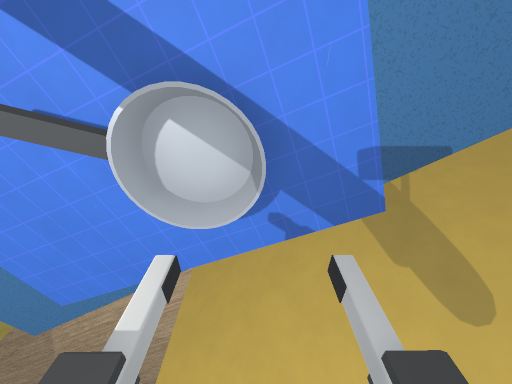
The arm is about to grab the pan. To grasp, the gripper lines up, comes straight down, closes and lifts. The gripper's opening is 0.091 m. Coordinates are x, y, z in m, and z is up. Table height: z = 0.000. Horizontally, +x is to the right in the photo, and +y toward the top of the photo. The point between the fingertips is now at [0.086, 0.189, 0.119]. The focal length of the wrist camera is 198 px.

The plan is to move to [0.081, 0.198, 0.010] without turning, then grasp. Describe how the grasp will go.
It swings in the fingers, since they grip too far from its center of mass.
